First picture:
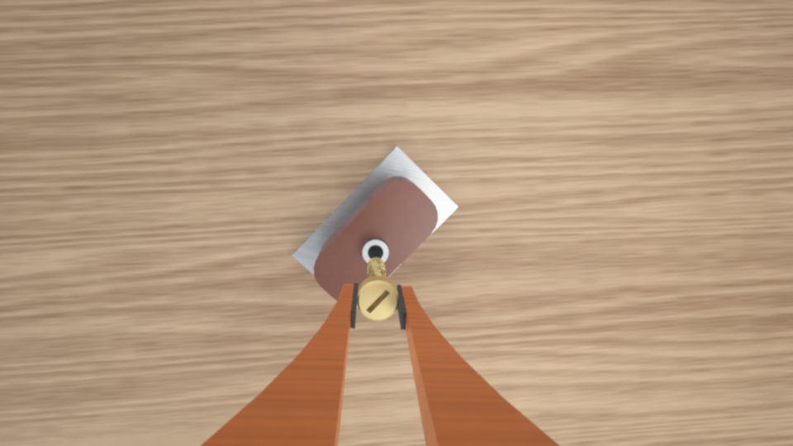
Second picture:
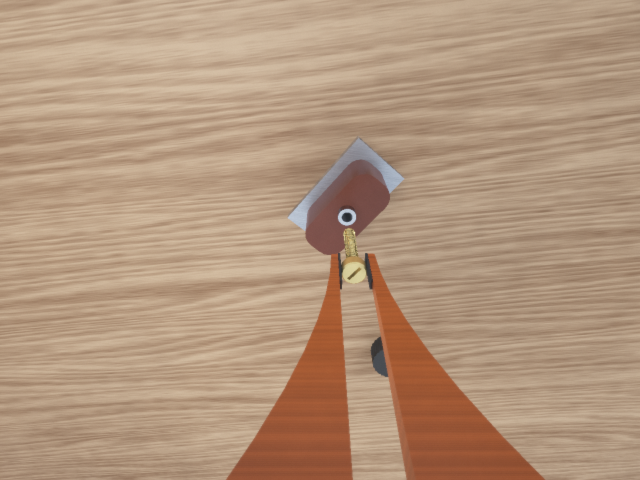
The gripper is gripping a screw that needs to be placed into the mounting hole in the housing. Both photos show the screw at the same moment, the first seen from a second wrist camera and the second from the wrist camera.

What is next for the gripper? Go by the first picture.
It's lined up and straight, so slide it straight in.
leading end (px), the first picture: (376, 265)
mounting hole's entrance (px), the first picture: (375, 252)
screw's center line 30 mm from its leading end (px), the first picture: (377, 292)
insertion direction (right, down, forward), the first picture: [-0.06, -0.17, 0.98]
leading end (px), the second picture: (349, 232)
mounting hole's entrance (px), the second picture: (347, 217)
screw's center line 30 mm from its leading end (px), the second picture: (353, 263)
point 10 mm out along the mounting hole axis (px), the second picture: (348, 225)
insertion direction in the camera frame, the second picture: [0.01, -0.48, 0.88]
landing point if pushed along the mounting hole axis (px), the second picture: (347, 217)
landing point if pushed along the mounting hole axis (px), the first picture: (375, 252)
